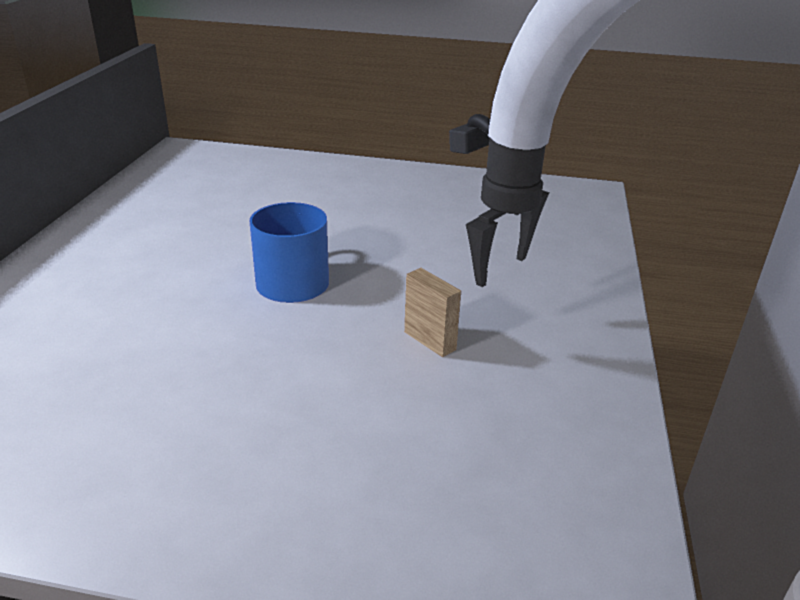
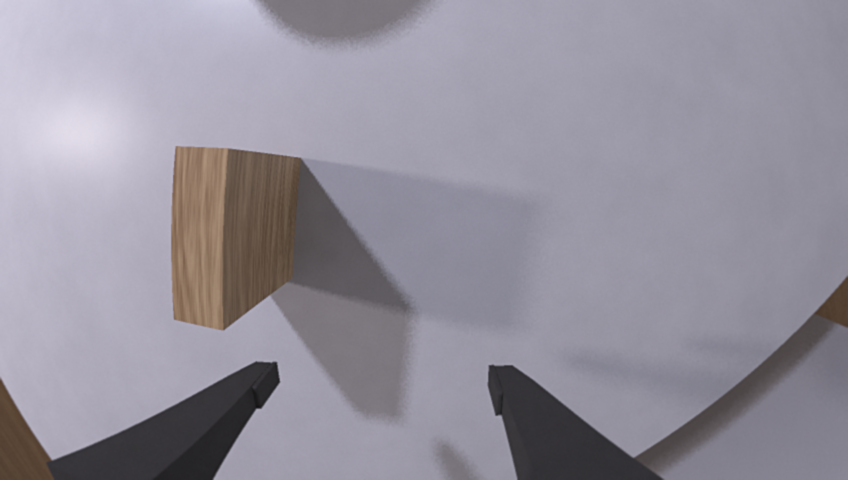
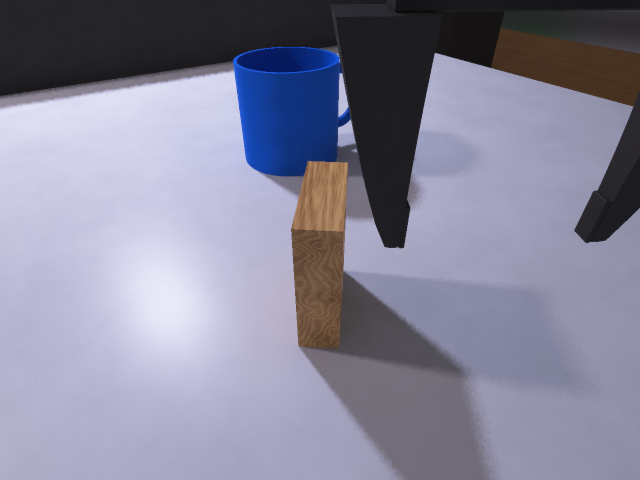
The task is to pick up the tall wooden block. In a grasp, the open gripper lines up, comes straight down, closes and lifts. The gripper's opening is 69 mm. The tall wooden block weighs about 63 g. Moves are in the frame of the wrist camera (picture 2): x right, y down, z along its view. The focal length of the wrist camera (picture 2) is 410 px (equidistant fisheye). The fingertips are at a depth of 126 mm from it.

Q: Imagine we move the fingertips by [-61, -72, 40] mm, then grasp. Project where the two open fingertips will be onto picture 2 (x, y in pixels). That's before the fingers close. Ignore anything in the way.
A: [187, 180] and [326, 172]

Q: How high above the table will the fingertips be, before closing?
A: 32 mm

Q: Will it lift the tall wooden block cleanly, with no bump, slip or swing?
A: Yes

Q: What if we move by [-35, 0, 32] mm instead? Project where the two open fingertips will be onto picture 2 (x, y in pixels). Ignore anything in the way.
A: [230, 342] and [387, 349]

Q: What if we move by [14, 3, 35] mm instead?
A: [340, 354] and [508, 353]

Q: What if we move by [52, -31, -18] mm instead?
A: [436, 287] and [665, 280]

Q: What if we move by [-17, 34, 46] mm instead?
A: [283, 406] and [431, 413]

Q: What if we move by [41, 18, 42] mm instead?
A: [407, 384] and [563, 378]

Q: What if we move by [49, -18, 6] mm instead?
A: [425, 318] and [621, 311]

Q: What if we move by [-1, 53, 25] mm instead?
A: [307, 467] and [470, 472]
